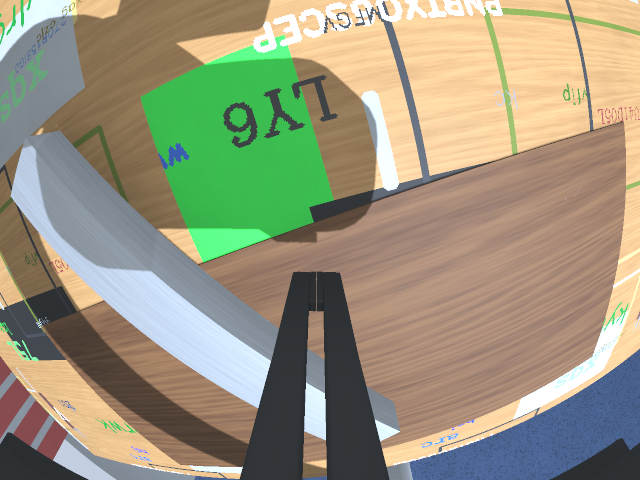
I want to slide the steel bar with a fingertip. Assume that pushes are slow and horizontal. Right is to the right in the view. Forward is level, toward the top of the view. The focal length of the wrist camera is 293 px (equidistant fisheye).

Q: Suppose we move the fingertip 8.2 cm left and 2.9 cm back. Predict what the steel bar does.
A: It slides, and turns counterclockwise by about 15° (seen from above).

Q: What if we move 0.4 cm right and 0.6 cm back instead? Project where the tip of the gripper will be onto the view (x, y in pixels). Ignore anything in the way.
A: (327, 288)

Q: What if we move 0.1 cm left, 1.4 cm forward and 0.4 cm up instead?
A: (314, 248)

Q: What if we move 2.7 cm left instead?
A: (246, 275)

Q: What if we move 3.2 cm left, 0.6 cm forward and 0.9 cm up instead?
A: (226, 274)

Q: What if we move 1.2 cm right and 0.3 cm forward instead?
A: (347, 267)
